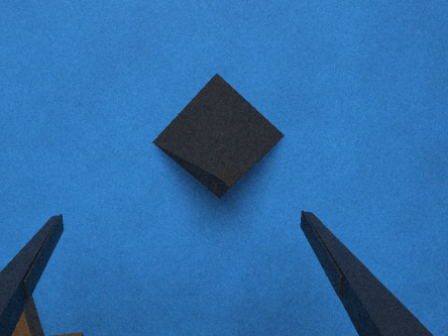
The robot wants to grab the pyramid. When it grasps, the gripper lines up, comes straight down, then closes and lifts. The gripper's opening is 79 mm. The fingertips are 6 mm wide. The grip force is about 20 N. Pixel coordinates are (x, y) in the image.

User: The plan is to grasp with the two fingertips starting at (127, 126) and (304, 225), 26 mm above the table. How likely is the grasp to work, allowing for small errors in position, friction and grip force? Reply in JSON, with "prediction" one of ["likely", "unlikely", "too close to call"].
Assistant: {"prediction": "likely"}
